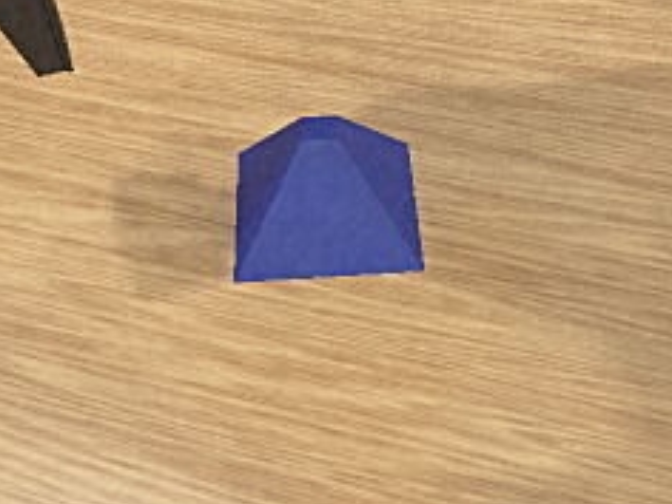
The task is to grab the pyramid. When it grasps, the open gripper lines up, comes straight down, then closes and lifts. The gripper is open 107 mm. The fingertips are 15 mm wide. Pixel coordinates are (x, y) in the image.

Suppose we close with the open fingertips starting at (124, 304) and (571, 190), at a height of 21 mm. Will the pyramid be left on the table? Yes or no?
Yes
